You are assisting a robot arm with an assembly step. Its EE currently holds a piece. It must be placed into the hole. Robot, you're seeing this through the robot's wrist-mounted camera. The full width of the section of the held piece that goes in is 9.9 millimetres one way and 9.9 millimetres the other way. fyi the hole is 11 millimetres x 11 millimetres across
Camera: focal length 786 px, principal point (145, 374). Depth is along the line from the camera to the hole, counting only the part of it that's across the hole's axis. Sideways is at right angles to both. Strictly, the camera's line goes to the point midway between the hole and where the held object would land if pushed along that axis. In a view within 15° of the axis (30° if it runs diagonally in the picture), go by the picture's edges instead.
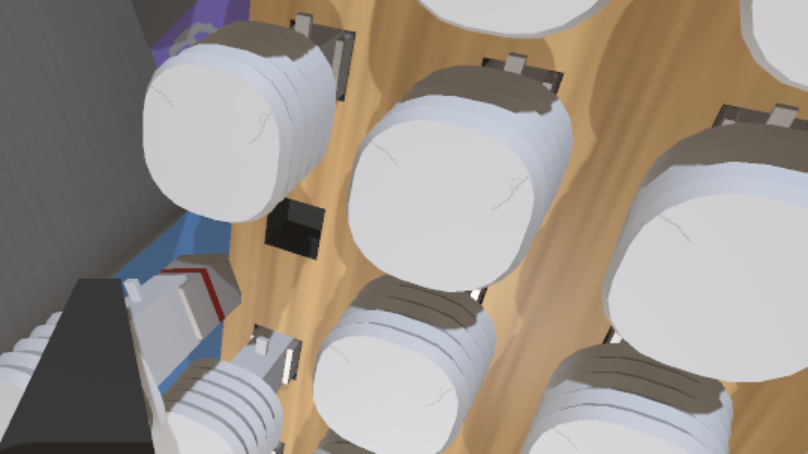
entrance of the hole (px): (293, 227)
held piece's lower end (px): (216, 273)
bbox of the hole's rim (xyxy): [264, 194, 324, 259]
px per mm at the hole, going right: 5.2
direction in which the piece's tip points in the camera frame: [0.62, -0.58, 0.54]
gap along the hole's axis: 21.9 mm
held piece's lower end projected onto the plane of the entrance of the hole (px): (270, 219)
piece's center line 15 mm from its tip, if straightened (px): (173, 316)
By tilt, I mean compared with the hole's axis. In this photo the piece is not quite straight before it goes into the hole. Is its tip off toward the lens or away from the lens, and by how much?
Toward the lens, 6°
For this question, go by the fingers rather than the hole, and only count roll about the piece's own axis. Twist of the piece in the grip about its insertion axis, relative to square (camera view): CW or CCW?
CCW
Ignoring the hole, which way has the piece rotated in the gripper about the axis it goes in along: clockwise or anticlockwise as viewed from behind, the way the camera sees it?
anticlockwise
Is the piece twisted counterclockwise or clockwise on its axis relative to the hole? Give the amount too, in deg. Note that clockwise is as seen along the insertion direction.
25° counterclockwise
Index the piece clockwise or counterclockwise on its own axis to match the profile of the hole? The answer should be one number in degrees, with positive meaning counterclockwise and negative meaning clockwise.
-25
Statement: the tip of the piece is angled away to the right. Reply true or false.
true
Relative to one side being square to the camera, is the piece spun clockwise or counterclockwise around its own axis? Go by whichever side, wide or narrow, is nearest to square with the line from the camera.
clockwise
